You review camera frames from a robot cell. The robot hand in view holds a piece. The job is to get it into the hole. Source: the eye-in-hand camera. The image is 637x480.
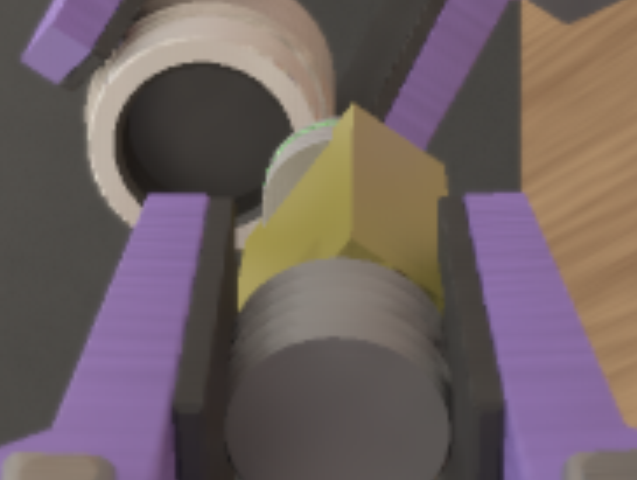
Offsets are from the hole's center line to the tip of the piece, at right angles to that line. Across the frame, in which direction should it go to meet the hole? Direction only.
left
